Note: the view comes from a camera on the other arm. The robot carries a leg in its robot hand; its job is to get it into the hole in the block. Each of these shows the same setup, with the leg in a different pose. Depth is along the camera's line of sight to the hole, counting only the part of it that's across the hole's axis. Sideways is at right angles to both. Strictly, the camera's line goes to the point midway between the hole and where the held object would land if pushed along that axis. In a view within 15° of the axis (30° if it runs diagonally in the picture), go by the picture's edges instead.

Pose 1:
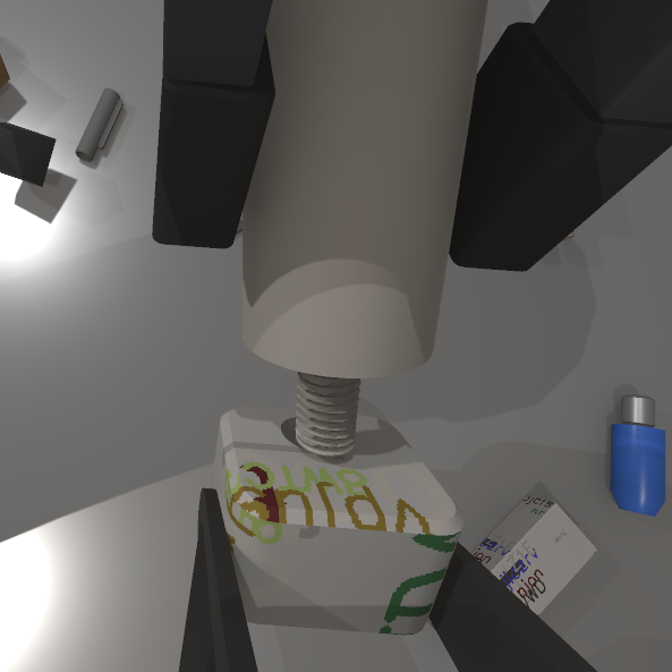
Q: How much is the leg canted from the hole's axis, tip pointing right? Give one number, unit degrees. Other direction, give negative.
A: 7

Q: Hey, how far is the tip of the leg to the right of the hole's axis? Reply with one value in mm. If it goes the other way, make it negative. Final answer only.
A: 2

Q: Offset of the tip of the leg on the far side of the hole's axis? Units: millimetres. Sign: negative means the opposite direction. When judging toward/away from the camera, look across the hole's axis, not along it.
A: -5

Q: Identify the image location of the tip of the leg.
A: x=324, y=439

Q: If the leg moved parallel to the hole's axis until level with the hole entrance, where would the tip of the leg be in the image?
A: x=320, y=453

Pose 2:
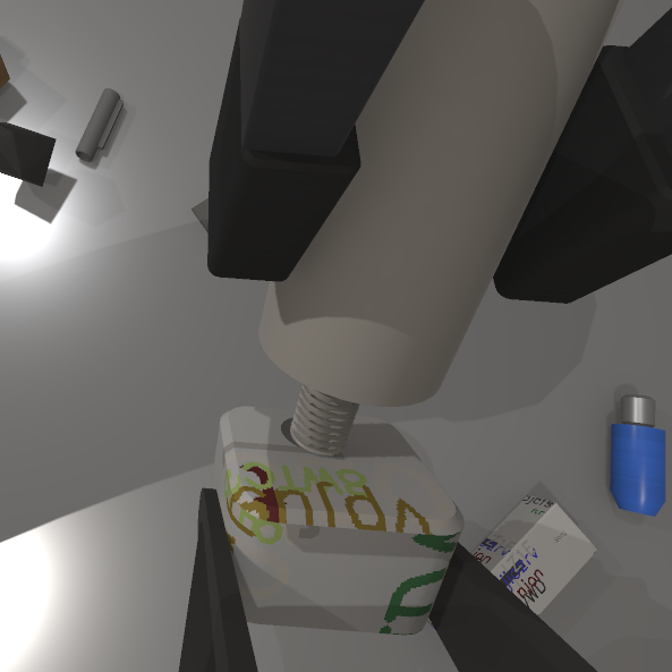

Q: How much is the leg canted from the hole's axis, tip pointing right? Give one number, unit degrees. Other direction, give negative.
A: -4

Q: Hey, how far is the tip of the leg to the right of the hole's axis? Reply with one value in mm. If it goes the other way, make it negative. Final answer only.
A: 1

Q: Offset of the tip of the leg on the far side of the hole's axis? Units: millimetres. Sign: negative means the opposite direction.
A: -2

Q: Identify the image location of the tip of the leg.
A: x=316, y=436

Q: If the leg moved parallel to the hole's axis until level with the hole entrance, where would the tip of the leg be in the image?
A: x=315, y=441

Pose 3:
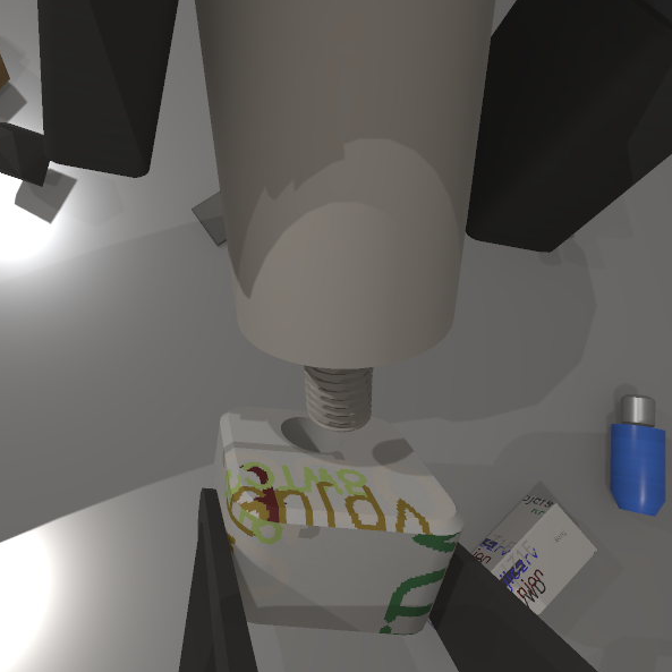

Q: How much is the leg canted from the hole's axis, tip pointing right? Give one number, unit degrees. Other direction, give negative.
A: 10

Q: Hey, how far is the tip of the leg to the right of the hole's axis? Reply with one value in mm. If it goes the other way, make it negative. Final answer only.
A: 3

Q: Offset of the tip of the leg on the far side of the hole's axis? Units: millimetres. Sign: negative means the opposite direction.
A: -8

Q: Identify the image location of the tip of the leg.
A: x=338, y=411

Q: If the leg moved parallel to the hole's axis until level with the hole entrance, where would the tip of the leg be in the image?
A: x=325, y=465

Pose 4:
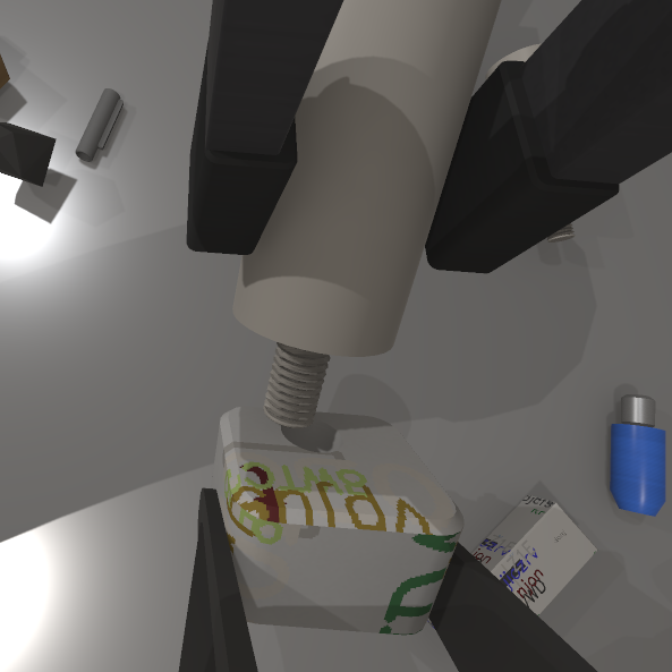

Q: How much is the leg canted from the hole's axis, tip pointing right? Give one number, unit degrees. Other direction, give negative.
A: -2

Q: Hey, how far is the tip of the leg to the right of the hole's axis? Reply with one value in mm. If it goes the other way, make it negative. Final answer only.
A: -5

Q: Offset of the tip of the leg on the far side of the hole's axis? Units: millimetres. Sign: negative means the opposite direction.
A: 3

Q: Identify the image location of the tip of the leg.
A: x=287, y=414

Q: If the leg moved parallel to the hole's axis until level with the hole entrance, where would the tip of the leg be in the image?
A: x=286, y=419

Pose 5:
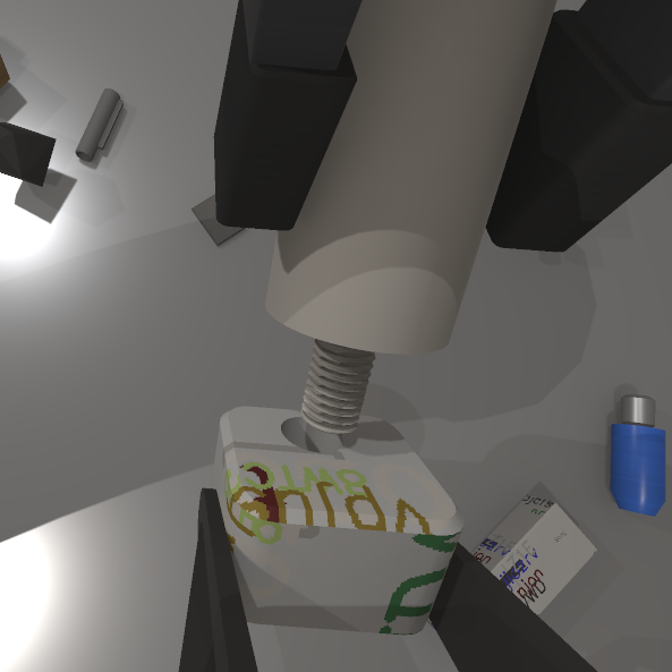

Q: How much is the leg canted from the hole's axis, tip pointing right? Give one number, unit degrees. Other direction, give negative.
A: 0

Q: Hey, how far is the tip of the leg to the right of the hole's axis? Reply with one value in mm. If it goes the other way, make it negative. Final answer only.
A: 2

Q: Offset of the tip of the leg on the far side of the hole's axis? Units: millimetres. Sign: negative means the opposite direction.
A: -2

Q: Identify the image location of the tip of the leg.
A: x=327, y=419

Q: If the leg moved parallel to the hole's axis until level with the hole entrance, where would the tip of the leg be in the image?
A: x=322, y=443

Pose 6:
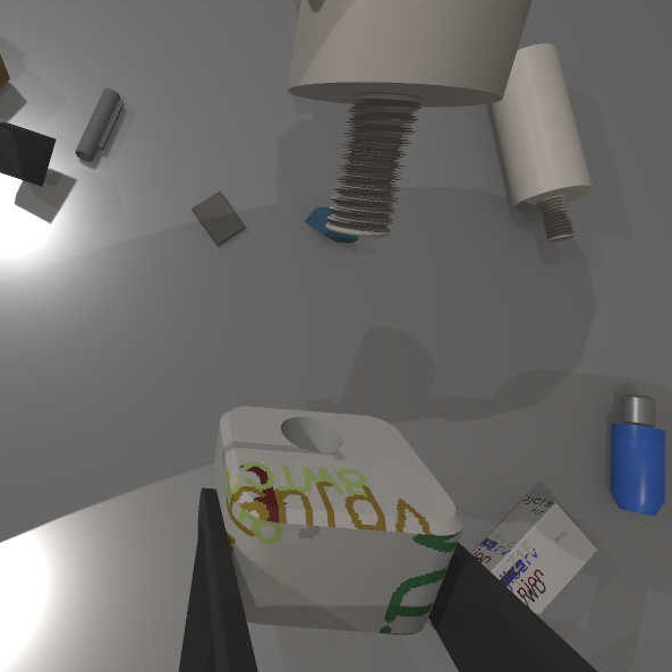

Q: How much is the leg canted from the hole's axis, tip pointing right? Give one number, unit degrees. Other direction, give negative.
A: 0

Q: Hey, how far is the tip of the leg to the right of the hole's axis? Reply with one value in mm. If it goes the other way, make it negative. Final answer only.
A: 0

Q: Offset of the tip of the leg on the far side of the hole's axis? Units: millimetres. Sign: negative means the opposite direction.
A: 0

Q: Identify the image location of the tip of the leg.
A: x=356, y=231

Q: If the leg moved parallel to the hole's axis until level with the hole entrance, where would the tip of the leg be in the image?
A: x=311, y=433

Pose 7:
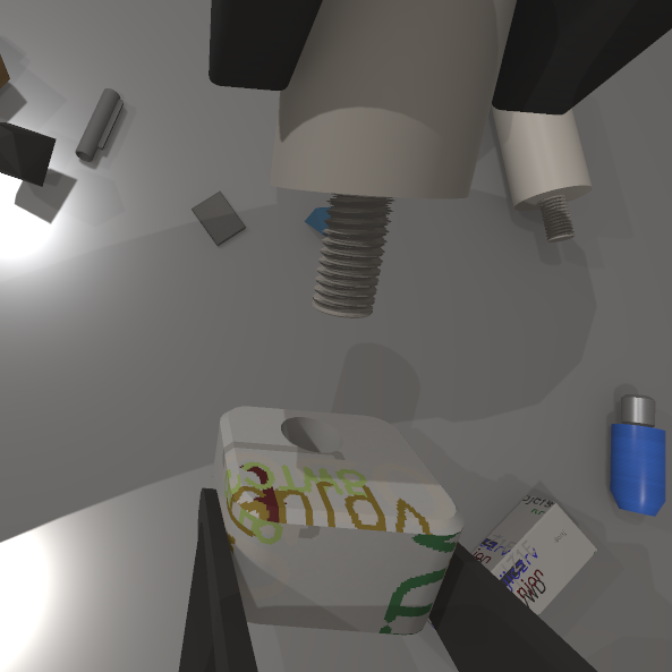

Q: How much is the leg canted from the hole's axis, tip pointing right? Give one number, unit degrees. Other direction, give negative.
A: 2

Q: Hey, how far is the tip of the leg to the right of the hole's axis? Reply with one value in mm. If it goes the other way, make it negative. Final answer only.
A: 0

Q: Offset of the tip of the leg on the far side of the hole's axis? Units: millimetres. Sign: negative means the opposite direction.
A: 0

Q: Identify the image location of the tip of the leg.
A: x=341, y=309

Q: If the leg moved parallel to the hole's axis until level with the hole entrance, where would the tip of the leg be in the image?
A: x=313, y=433
